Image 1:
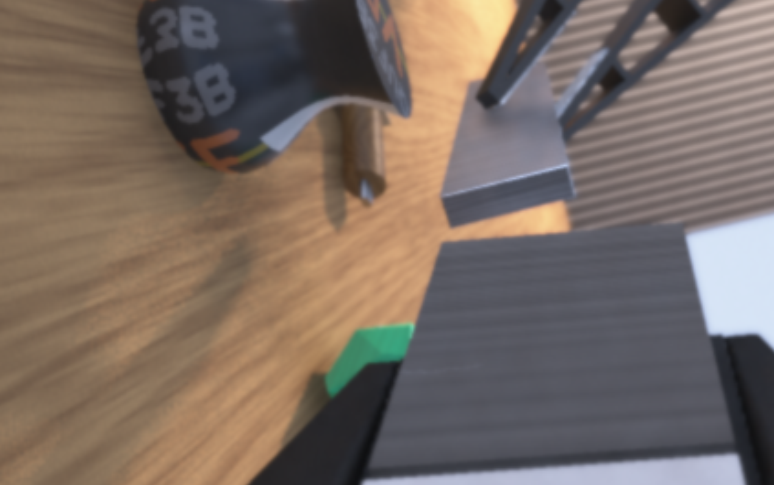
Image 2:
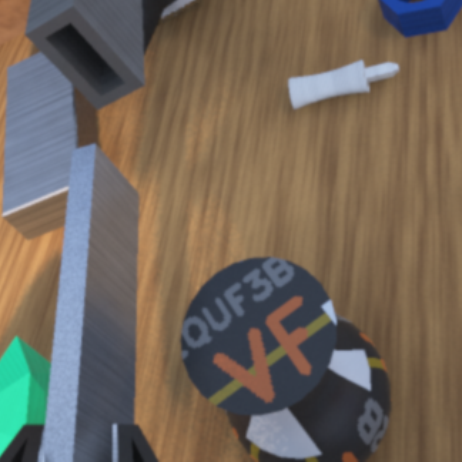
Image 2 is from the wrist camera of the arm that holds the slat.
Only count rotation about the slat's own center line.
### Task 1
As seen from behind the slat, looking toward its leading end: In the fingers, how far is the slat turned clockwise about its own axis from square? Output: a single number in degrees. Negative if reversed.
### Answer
-28
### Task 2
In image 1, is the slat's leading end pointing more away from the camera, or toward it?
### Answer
Toward
